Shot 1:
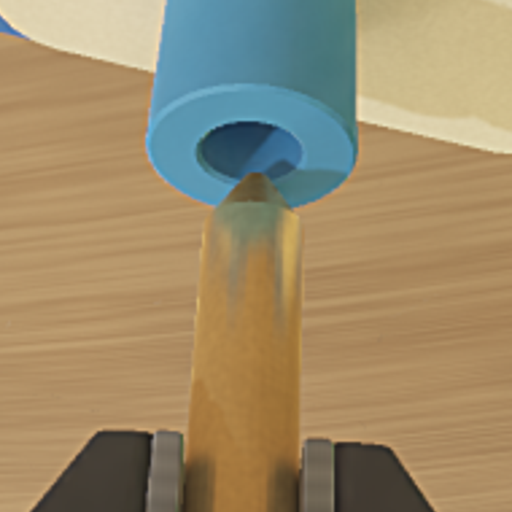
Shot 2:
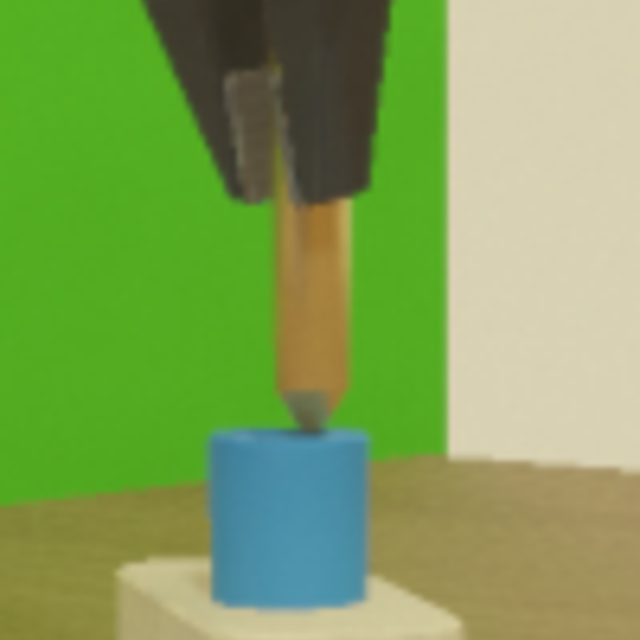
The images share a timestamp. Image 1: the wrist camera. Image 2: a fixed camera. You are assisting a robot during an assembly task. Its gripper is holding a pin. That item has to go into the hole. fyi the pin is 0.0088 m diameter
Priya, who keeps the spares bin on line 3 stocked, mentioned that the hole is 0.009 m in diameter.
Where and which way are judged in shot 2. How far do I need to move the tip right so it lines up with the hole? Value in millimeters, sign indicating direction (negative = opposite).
-3
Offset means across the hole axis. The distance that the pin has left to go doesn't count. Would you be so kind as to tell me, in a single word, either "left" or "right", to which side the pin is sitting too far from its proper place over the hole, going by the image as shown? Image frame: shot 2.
right
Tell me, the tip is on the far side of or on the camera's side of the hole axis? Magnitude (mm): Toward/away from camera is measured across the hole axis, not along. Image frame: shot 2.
Far side, 2 mm
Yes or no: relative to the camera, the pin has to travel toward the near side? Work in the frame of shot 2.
Yes
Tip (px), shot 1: x=256, y=180
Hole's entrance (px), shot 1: x=251, y=155
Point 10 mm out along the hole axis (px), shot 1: x=245, y=253
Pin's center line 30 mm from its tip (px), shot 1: x=240, y=500
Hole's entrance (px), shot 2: x=288, y=434
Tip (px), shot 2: x=311, y=432
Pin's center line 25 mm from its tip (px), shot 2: x=310, y=217
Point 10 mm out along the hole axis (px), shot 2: x=287, y=348
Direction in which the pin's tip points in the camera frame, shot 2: [0.00, 0.98, 0.20]
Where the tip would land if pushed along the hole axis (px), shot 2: x=311, y=433
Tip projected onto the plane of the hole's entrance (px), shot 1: x=256, y=179
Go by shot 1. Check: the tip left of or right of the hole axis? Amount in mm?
Right, 1 mm
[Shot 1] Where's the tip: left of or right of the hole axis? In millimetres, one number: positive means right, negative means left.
1
